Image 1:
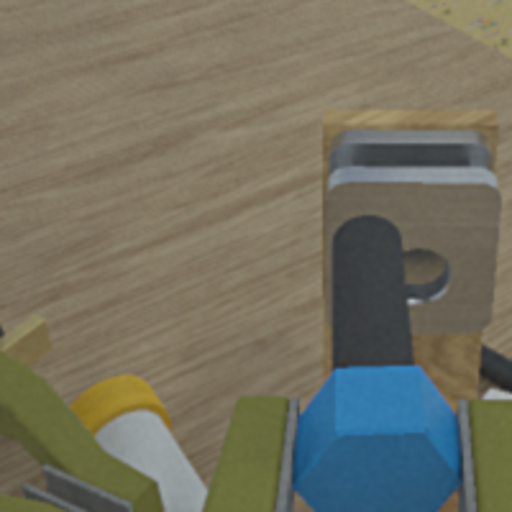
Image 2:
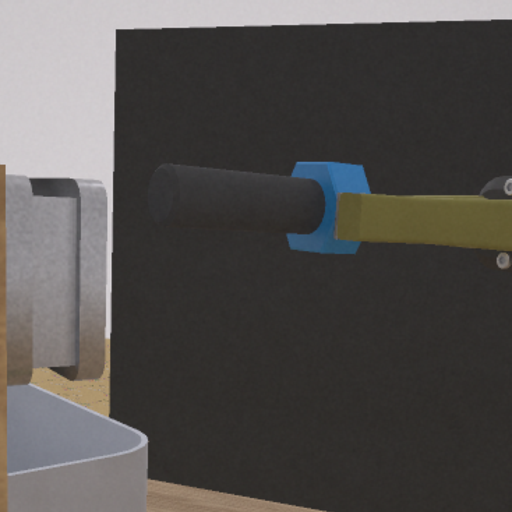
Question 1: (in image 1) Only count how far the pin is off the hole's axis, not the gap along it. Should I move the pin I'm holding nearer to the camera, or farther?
I should move it farther.

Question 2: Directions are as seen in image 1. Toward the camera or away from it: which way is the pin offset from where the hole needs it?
Toward

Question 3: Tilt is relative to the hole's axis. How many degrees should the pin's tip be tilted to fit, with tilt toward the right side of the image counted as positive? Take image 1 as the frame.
2°

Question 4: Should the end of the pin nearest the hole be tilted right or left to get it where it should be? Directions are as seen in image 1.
right

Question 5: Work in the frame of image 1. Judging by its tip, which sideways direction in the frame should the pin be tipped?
Right

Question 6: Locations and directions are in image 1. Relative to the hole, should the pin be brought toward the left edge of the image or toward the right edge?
It should be brought toward the right edge.
